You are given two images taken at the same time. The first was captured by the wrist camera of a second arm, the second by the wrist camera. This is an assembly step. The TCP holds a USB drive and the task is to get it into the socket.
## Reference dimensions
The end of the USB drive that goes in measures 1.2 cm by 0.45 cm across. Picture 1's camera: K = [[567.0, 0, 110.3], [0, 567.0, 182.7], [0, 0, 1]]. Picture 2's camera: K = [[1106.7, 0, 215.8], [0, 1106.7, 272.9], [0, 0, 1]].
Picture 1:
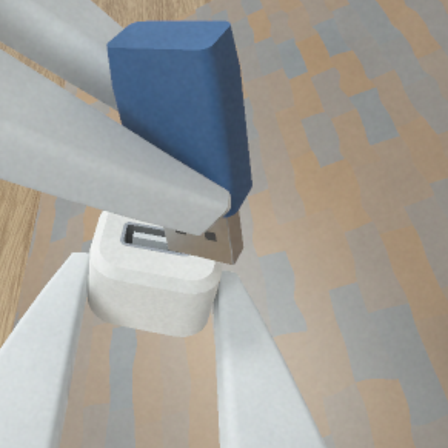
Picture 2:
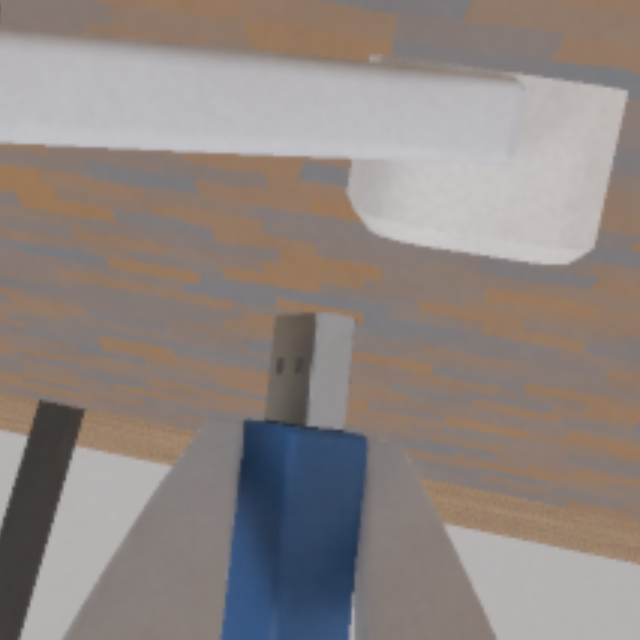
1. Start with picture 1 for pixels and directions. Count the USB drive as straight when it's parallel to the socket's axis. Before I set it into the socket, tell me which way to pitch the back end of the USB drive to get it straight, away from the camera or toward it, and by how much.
Toward the camera by 2°
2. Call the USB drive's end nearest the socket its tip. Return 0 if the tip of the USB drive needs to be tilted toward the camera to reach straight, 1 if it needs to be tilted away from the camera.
1
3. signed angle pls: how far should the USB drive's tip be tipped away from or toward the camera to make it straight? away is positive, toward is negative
+2°
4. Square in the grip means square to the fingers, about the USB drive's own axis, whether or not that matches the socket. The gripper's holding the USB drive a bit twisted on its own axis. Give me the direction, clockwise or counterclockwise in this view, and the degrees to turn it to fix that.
Counterclockwise, 20°
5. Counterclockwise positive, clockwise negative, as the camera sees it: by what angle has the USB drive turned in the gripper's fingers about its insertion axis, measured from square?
-20°
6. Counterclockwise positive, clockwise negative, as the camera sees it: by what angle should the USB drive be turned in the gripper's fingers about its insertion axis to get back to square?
20°
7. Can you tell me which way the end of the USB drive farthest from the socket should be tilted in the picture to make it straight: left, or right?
Right
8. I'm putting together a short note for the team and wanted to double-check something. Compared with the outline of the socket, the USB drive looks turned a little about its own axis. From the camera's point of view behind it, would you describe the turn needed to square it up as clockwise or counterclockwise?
Counterclockwise
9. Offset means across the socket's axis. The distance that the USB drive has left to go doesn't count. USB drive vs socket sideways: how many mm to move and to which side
9.0 mm, left
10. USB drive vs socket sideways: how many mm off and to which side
9.0 mm, right
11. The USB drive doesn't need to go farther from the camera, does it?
Yes, it does.
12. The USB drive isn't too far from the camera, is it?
No, it isn't.
